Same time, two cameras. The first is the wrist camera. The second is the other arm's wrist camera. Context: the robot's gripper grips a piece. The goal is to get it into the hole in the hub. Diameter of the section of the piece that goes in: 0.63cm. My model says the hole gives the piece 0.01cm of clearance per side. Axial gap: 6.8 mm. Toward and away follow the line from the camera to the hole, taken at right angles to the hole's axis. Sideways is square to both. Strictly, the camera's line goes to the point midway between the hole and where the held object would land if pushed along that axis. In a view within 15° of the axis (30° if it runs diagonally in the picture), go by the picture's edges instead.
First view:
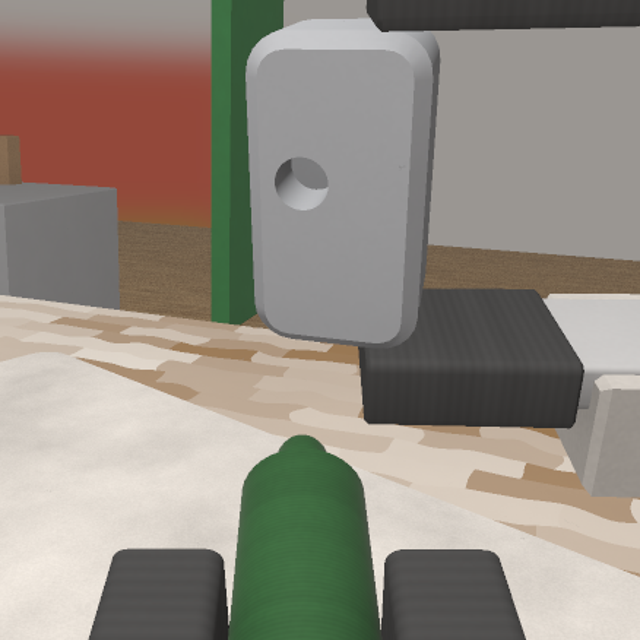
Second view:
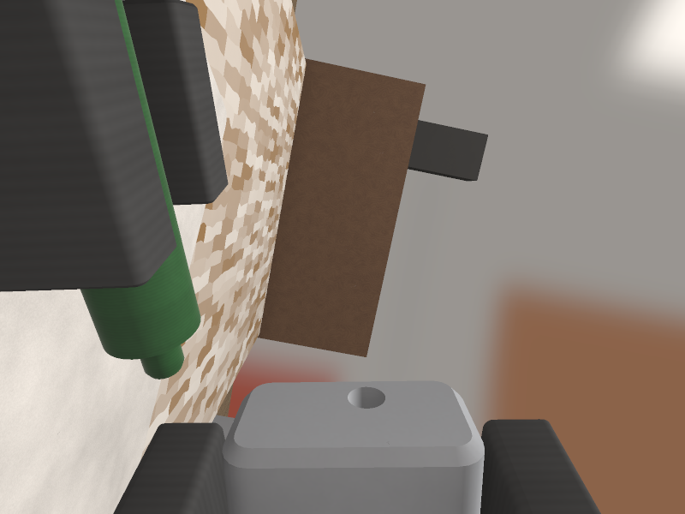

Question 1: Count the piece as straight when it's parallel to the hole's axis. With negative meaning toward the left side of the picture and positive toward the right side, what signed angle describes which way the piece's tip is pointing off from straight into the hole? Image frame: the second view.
+4°
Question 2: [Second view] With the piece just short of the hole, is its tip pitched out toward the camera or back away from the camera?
Back away from the camera
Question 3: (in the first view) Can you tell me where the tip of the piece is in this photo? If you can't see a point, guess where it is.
(302, 450)
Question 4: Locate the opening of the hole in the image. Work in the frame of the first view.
(301, 184)
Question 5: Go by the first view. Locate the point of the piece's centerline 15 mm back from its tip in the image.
(303, 542)
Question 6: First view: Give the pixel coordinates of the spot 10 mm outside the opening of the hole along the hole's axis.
(279, 212)
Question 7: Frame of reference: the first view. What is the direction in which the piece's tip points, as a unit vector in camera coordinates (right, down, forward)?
[0.03, -0.42, 0.91]
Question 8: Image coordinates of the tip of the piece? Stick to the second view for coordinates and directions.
(165, 368)
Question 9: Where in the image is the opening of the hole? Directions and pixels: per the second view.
(366, 397)
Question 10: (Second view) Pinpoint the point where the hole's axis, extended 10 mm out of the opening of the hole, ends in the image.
(366, 343)
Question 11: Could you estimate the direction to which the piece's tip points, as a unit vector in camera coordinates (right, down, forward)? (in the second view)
[0.04, 0.89, 0.46]
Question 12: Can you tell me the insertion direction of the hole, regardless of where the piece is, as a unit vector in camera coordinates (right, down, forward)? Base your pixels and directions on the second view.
[0.02, 0.97, 0.24]
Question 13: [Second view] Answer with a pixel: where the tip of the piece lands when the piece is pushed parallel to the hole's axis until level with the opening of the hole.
(170, 404)
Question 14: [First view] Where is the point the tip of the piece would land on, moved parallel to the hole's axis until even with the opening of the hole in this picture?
(313, 419)
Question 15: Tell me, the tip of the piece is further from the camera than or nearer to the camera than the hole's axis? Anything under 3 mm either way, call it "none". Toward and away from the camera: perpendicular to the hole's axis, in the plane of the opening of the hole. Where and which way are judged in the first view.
Further
